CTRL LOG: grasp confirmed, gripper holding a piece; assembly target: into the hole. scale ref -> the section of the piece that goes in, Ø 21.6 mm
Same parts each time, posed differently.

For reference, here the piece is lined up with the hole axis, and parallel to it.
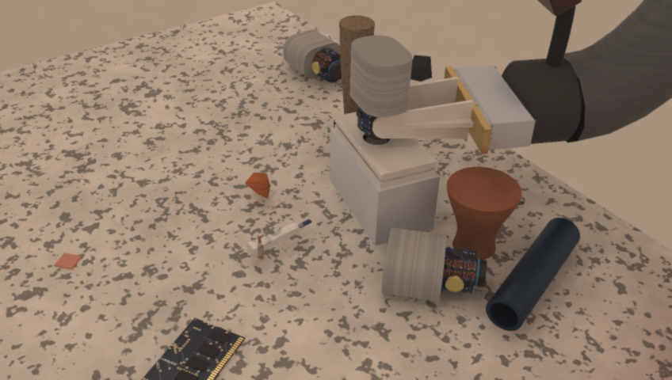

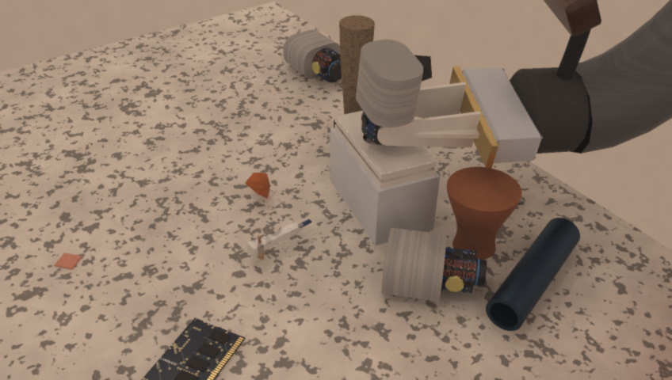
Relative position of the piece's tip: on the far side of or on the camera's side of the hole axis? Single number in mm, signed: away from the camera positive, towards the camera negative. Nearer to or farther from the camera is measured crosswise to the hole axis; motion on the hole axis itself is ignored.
-9.4

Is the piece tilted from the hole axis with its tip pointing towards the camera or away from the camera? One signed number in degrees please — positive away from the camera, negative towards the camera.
7

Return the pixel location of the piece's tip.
(380, 136)

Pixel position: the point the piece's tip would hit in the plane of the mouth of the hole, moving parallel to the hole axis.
(380, 143)

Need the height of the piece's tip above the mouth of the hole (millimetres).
6.9

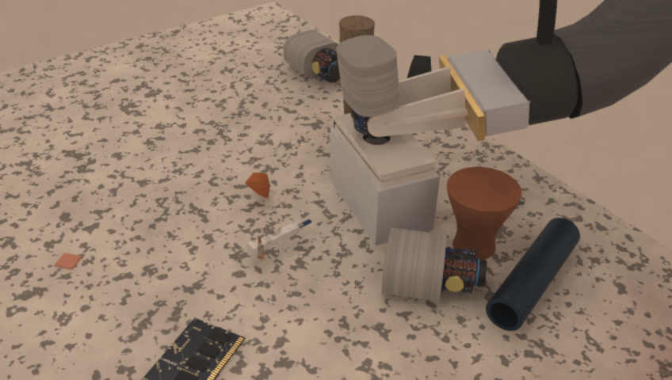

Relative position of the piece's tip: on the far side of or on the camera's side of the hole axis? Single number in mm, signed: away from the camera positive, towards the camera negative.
4.1

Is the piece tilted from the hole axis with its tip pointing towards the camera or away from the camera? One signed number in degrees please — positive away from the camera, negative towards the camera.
1

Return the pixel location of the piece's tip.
(374, 131)

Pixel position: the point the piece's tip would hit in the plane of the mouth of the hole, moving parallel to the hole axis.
(374, 134)

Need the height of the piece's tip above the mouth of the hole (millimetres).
3.0

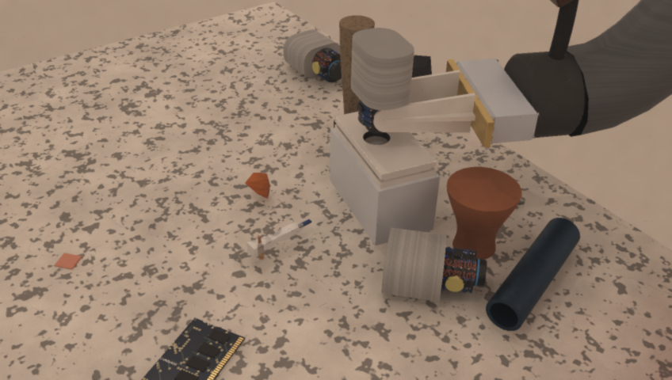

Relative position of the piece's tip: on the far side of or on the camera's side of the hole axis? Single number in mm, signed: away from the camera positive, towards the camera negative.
-2.3

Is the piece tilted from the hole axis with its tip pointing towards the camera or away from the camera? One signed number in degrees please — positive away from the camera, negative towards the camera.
0

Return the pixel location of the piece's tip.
(377, 127)

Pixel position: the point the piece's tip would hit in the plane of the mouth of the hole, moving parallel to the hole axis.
(377, 138)

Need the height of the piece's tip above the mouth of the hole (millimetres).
12.0

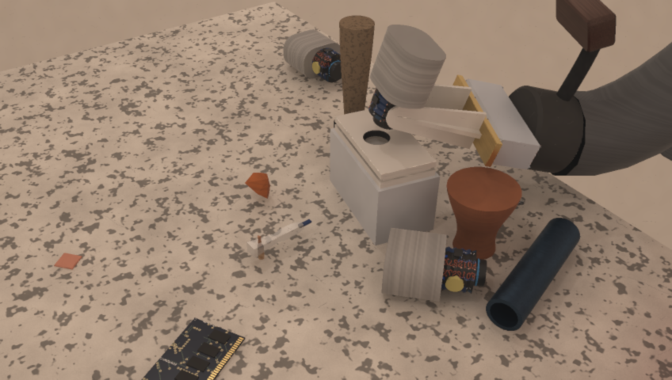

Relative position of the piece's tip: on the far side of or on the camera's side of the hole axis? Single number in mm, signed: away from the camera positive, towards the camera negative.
1.5

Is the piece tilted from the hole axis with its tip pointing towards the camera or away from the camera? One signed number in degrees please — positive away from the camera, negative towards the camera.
-2

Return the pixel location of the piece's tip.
(384, 122)

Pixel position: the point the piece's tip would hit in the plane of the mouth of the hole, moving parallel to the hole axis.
(383, 136)

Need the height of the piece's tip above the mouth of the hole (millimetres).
14.5

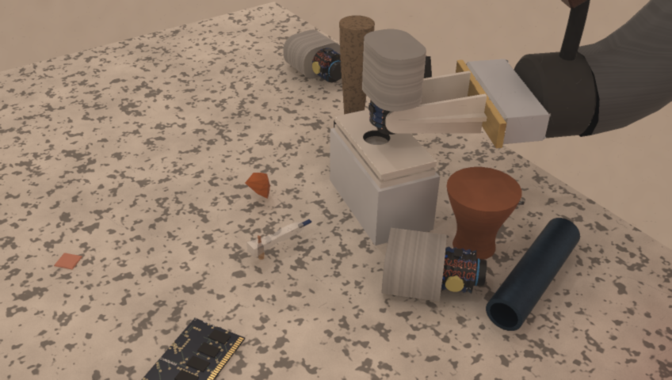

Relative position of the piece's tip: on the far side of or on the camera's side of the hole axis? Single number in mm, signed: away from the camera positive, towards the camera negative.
-2.1

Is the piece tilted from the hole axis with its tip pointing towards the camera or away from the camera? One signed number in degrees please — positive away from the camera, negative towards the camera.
0

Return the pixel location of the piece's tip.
(389, 128)

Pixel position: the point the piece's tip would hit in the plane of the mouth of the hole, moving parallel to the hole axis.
(388, 139)

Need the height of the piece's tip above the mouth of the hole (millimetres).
11.4

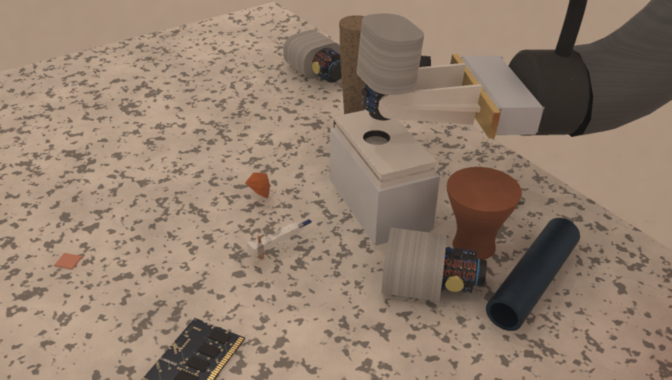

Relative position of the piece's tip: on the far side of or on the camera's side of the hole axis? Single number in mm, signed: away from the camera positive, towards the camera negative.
-1.5

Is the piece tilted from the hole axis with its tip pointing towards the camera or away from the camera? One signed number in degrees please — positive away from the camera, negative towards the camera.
-3

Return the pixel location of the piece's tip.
(381, 114)

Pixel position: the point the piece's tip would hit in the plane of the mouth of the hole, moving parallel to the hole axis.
(379, 138)

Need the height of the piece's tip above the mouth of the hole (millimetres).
24.2

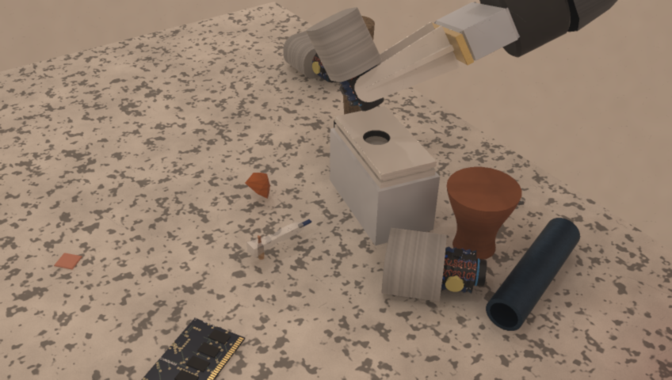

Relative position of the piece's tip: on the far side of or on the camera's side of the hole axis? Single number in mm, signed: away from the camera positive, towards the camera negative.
-5.3

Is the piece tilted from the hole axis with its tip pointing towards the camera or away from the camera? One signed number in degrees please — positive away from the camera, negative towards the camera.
-16

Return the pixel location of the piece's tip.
(372, 105)

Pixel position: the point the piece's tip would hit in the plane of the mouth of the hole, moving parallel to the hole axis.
(371, 140)

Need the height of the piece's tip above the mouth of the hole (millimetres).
35.0
